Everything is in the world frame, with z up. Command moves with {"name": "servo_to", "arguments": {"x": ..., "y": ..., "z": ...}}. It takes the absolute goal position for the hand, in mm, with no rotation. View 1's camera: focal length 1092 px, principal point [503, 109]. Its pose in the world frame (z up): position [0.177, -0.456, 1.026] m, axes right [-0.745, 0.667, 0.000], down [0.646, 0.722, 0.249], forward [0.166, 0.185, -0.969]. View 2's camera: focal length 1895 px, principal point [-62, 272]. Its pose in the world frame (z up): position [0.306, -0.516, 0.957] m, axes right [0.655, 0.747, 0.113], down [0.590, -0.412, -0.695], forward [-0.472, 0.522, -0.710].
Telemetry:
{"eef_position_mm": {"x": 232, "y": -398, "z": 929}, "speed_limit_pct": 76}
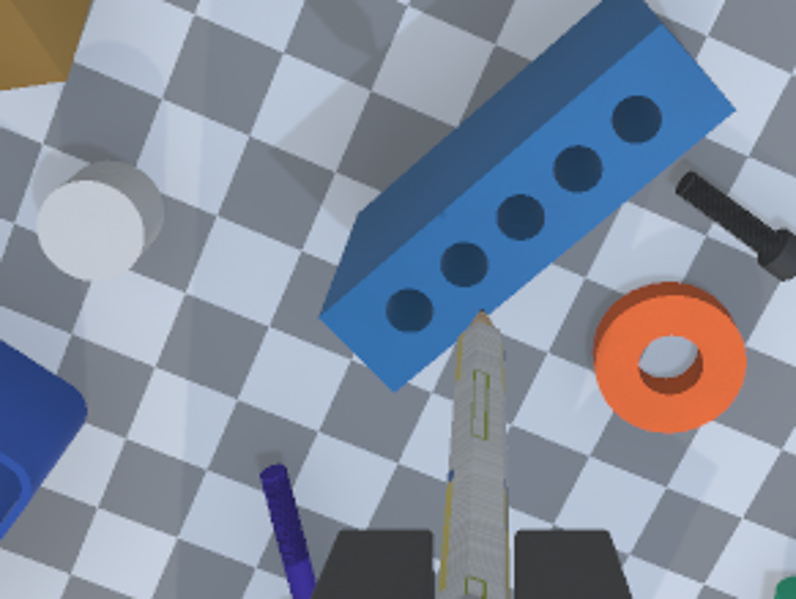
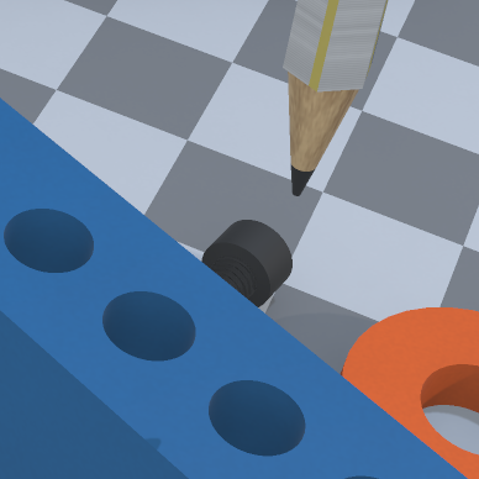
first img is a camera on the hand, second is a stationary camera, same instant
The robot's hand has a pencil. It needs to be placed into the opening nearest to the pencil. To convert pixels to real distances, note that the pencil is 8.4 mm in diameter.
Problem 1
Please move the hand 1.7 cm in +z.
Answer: {"name": "servo_to", "arguments": {"x": 232, "y": -398, "z": 946}}
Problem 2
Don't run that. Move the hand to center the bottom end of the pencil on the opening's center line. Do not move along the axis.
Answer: {"name": "servo_to", "arguments": {"x": 237, "y": -399, "z": 929}}
